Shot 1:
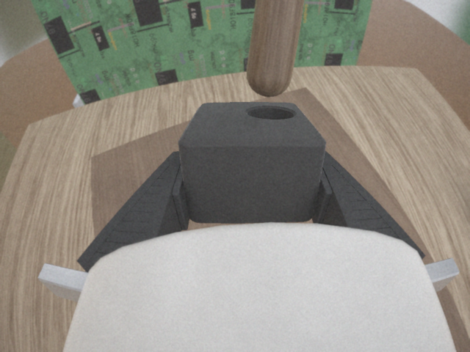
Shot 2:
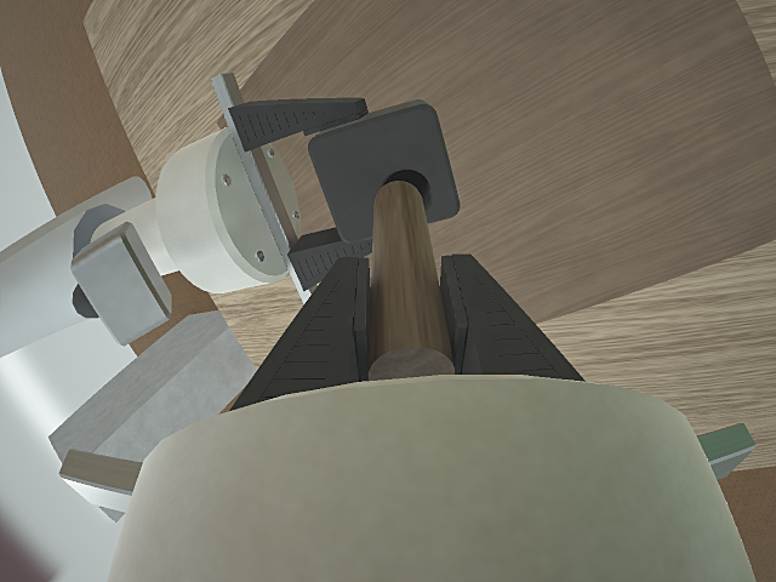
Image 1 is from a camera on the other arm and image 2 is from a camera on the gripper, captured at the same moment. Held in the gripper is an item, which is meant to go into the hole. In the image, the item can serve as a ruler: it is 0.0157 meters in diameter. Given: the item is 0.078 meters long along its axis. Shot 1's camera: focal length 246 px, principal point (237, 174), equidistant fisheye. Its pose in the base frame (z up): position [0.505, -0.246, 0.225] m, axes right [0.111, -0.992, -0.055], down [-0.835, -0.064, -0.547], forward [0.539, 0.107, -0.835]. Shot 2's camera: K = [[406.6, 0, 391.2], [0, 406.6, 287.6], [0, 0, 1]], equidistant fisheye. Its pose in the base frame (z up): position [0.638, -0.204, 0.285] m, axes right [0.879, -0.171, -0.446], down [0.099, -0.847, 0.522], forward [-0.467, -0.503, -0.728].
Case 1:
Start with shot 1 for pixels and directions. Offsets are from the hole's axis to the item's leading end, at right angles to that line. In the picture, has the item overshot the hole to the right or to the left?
It has overshot to the left.

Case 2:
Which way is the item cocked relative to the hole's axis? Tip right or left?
Left

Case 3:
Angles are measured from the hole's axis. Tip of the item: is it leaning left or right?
Left.

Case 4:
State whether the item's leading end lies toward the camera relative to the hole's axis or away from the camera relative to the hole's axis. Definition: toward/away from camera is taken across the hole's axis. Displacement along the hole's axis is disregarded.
Toward

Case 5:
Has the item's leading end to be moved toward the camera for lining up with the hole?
No

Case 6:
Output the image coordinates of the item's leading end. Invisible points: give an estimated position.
(265, 95)

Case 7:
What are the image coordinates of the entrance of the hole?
(270, 111)

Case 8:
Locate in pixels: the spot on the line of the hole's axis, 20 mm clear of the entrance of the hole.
(272, 58)

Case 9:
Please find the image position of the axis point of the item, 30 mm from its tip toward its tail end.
(278, 12)

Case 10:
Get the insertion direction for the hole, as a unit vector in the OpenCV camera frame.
[0.01, 0.87, 0.50]

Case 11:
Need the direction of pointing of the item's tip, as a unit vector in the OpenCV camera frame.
[-0.12, 0.85, 0.51]

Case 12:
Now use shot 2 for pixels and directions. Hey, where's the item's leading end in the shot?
(397, 195)

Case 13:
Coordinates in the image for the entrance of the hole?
(406, 194)

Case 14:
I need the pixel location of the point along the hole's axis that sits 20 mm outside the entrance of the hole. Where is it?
(408, 212)

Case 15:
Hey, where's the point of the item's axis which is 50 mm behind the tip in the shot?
(404, 284)

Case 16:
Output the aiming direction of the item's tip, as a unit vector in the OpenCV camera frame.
[-0.02, -0.61, 0.80]

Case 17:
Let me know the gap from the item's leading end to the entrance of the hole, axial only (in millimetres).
6.6 mm

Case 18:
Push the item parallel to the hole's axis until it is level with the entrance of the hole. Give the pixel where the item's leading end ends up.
(397, 189)

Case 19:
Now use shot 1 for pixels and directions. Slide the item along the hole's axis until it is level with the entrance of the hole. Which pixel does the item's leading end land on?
(265, 113)
